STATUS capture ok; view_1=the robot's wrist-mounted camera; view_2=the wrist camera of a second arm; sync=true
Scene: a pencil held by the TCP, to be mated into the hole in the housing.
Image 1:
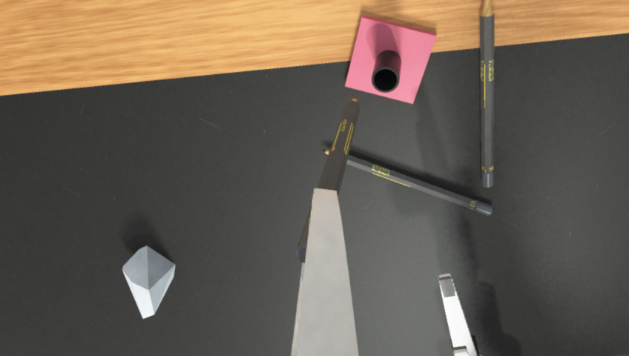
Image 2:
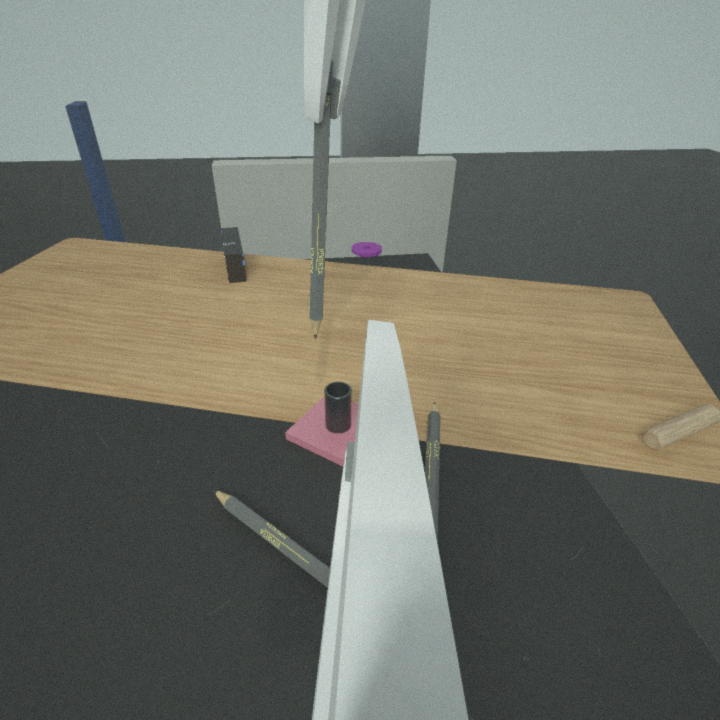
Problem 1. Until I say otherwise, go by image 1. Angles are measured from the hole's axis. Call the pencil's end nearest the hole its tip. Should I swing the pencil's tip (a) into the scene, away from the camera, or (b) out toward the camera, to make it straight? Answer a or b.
b

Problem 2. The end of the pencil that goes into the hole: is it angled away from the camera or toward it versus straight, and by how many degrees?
Away from the camera, 6°

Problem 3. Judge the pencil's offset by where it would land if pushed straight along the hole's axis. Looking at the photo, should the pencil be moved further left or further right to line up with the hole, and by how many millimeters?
Further right, 15.6 mm

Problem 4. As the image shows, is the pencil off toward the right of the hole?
No
